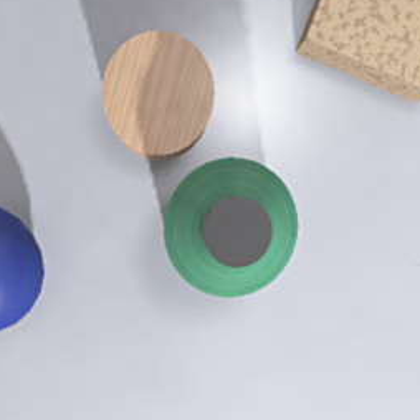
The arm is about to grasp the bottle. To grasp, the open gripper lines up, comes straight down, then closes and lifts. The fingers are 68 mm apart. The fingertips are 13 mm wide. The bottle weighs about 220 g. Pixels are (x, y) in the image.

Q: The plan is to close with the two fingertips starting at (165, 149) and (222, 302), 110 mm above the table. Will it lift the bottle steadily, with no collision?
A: No.
